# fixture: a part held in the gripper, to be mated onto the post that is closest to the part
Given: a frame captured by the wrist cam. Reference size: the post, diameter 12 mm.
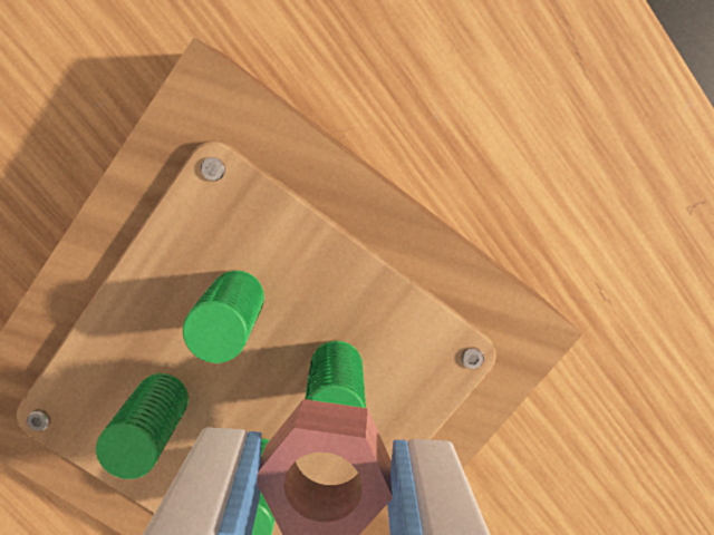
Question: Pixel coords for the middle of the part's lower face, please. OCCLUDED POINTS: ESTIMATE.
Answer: (329, 453)
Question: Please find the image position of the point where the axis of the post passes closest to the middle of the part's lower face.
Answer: (333, 434)
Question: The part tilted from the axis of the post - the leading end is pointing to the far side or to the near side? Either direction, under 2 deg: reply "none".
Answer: none
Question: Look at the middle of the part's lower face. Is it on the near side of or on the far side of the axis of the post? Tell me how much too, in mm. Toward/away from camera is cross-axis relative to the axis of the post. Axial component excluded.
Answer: 3.6 mm to the far side
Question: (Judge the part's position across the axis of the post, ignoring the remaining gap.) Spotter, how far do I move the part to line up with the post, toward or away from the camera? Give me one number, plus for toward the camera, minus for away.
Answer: +3.6 mm
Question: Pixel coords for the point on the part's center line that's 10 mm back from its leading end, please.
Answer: (323, 486)
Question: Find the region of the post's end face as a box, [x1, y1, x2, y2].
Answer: [303, 386, 365, 443]
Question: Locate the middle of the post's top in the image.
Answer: (334, 415)
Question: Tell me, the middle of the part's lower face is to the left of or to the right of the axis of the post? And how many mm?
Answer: 0.6 mm left
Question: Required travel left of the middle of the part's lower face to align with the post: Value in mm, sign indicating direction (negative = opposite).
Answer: -0.6
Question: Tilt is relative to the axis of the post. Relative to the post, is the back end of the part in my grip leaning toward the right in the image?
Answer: No
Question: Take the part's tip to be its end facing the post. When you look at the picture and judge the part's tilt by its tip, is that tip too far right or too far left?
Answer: The tip is too far right.
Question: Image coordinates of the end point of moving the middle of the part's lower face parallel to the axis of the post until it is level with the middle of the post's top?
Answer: (330, 432)
